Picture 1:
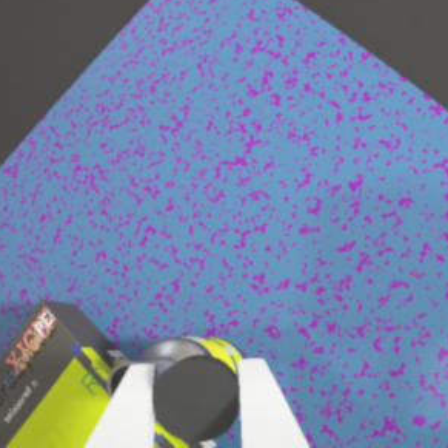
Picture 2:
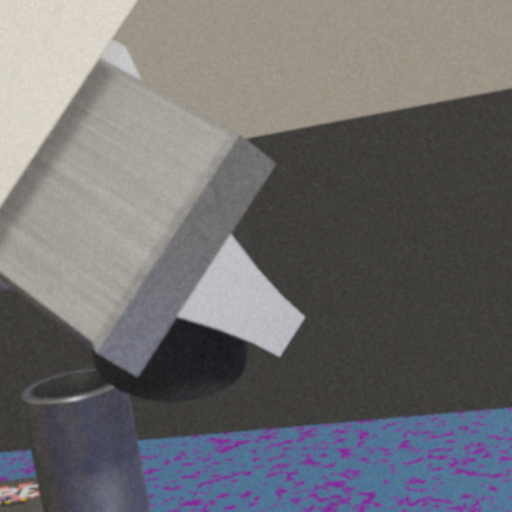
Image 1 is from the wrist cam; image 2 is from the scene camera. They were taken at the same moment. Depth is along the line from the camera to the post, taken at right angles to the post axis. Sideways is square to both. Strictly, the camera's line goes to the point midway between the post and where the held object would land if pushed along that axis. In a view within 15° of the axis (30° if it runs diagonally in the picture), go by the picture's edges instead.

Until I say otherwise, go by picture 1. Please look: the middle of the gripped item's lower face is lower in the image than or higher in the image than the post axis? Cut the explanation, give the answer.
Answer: lower

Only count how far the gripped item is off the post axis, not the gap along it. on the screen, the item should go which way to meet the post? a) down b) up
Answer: b

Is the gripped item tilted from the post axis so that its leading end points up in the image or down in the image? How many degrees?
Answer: 6° up

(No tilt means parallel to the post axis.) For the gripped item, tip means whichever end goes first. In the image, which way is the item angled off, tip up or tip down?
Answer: Tip up

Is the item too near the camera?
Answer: Yes

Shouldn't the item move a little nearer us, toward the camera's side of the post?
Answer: No

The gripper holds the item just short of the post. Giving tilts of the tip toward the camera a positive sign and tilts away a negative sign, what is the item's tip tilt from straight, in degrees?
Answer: -21°
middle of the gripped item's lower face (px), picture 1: (201, 391)
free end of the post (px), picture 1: (128, 386)
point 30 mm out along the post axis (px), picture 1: (51, 390)
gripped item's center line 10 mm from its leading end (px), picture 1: (198, 397)
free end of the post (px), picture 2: (73, 384)
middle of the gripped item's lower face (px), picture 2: (169, 357)
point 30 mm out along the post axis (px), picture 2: (28, 151)
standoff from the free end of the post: 6.2 mm
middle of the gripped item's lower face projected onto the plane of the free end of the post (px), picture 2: (179, 410)
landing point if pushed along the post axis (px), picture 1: (212, 389)

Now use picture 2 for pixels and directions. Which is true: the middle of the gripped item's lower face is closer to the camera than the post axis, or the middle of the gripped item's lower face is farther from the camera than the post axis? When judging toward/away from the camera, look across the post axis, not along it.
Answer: closer

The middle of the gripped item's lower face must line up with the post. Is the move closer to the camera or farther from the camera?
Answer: farther
